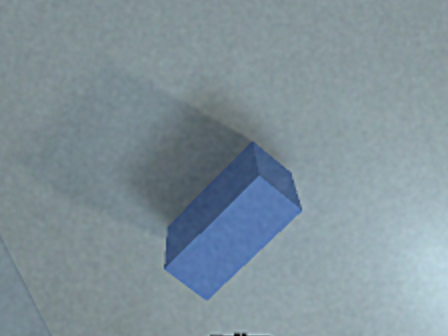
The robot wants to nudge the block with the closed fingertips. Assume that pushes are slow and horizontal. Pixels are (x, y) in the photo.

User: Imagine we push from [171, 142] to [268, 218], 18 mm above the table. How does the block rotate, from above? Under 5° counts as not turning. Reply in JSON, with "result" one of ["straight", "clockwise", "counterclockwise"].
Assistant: {"result": "clockwise"}
